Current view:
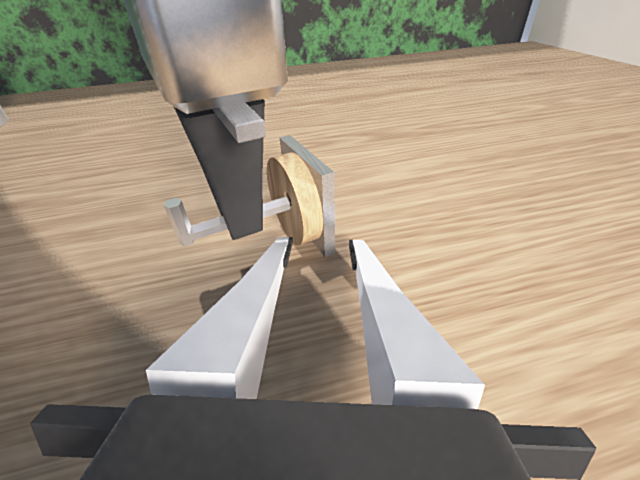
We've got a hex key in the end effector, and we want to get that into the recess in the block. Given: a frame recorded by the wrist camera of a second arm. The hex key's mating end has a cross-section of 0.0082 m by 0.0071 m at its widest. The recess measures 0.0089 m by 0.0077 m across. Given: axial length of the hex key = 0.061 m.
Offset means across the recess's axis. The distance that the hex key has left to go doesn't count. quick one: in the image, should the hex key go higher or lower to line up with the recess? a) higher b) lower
a

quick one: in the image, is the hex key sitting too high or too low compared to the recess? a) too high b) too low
b
